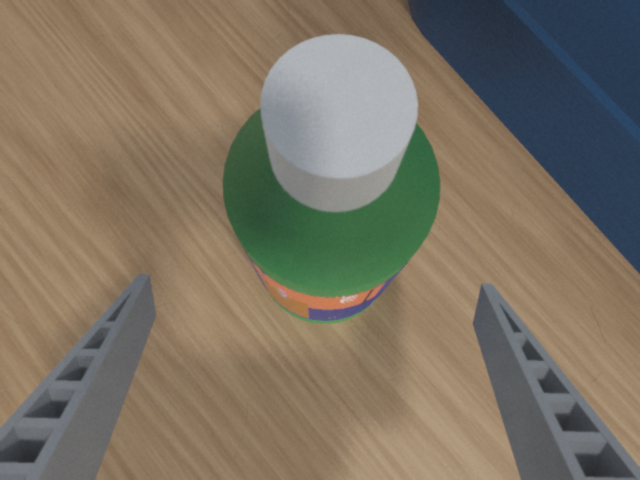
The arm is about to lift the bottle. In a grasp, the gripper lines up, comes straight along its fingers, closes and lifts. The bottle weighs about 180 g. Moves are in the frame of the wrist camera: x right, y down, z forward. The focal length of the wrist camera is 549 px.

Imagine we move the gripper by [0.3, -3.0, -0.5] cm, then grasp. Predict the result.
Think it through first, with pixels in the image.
Open fingertips: [158, 187] and [493, 196]
Their height above the table: 8.1 cm
Way in: clear.
The fingers overlap it by 3.4 cm from their tips.
Width at the pads: 5.4 cm
Once gripped, the pads press on it head-on.
Weight: about 180 g
Center of mass: [327, 222]
The pads can hold that.
Answer: It's held firmly, and lifts cleanly.

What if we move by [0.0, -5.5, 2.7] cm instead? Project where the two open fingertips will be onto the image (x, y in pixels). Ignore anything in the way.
[177, 122] and [454, 130]

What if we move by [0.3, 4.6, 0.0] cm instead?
[162, 456] and [485, 464]

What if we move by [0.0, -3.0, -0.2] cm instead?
[150, 187] and [478, 197]
